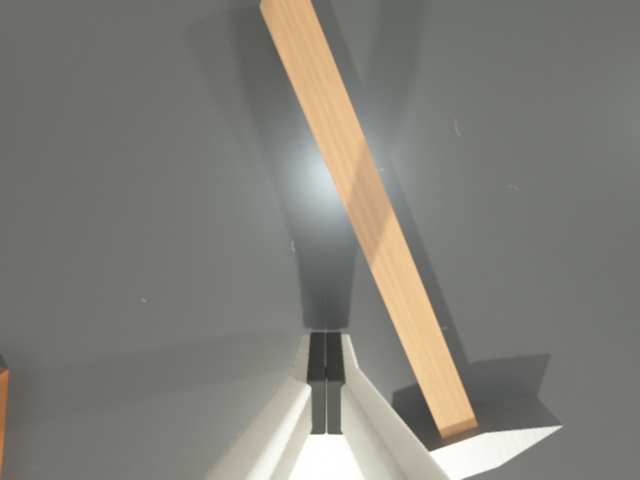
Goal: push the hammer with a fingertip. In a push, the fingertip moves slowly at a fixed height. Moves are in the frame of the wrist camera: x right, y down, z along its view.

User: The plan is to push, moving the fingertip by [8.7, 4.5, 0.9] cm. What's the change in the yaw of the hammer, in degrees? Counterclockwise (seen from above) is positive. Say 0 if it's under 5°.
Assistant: -23
